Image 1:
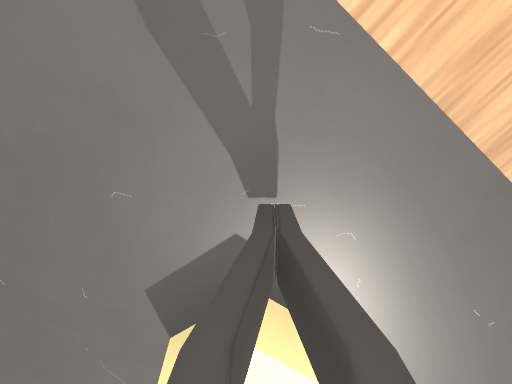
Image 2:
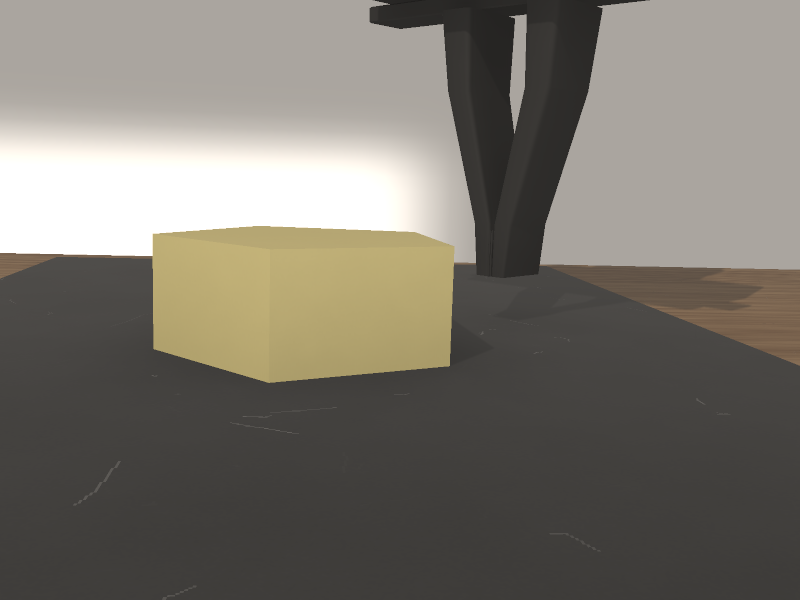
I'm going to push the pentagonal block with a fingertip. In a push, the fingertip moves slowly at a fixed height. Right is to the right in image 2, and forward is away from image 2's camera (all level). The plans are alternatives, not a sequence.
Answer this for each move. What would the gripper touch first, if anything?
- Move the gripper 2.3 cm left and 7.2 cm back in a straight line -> The pentagonal block
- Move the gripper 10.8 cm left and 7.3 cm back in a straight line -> The pentagonal block
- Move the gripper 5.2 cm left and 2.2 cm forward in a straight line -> Nothing
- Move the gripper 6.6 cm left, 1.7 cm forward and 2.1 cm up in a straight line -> Nothing
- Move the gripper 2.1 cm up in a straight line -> Nothing
